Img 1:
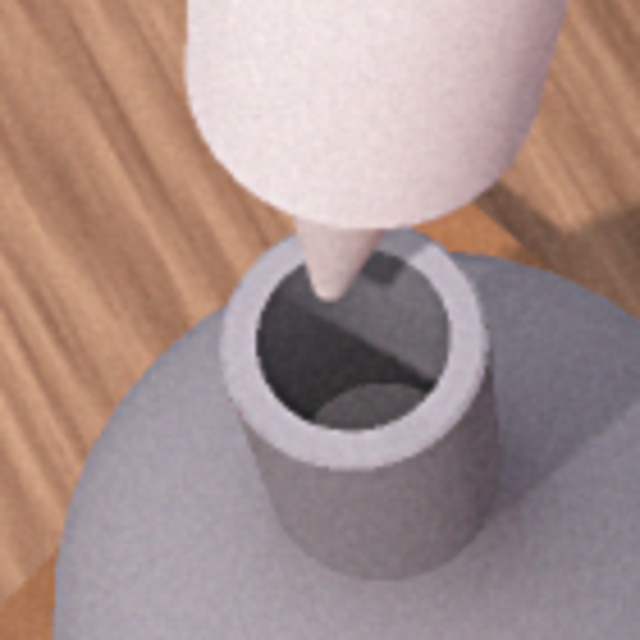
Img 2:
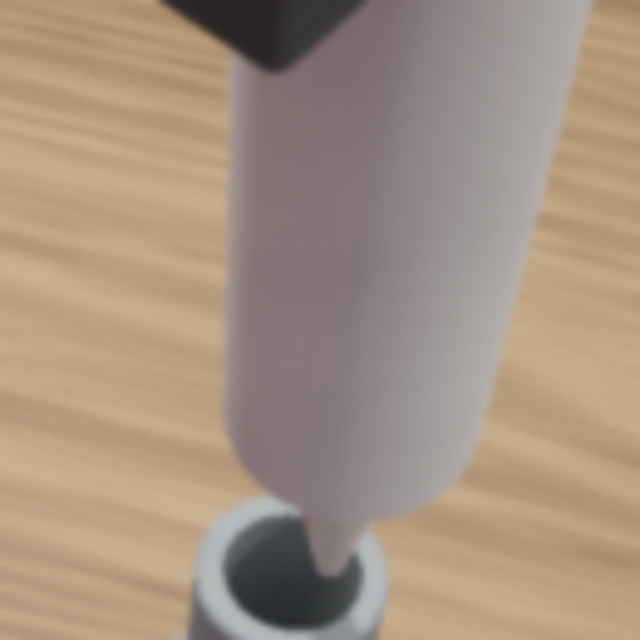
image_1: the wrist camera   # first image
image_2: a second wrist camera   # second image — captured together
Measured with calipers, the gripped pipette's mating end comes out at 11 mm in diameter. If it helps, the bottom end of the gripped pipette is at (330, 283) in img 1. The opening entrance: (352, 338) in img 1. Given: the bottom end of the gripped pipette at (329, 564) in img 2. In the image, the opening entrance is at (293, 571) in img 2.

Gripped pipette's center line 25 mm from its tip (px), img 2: (350, 418)
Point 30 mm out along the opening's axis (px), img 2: (335, 344)
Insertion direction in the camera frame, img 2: [-0.06, 0.54, 0.84]
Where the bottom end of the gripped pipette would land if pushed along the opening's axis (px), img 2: (325, 582)
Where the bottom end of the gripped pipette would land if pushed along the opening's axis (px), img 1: (334, 299)

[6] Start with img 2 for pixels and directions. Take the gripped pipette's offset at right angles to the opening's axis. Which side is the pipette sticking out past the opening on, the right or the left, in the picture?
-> right

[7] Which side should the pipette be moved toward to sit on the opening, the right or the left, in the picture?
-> left

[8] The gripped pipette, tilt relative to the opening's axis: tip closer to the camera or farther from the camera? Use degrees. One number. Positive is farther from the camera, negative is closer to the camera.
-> 9.1

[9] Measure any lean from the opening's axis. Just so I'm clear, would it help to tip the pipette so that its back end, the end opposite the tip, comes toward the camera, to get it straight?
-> No

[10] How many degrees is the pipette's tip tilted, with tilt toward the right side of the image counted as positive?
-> 1.7°

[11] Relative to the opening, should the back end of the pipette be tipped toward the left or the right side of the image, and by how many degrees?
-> Toward the right side, 1.7 degrees

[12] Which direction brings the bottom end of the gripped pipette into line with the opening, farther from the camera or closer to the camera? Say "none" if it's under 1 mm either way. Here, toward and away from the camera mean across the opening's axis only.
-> none

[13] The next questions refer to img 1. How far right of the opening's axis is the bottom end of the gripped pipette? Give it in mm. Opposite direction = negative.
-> -0.6
